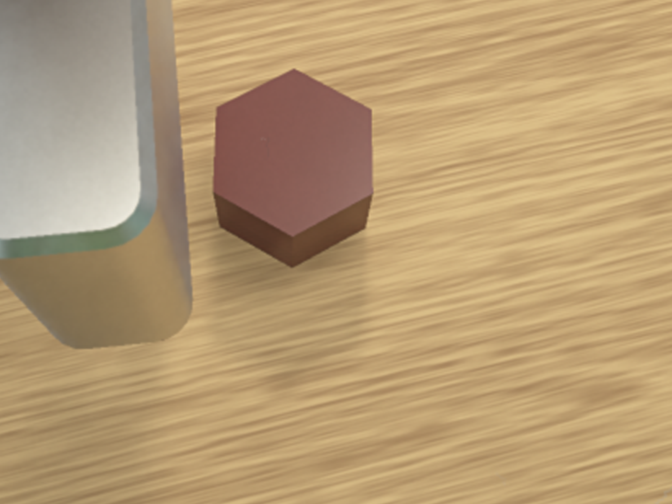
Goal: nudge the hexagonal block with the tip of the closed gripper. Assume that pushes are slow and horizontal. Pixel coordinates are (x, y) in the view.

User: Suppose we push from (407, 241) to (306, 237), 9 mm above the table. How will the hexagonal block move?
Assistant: It slides, and turns clockwise by about 20° (seen from above).
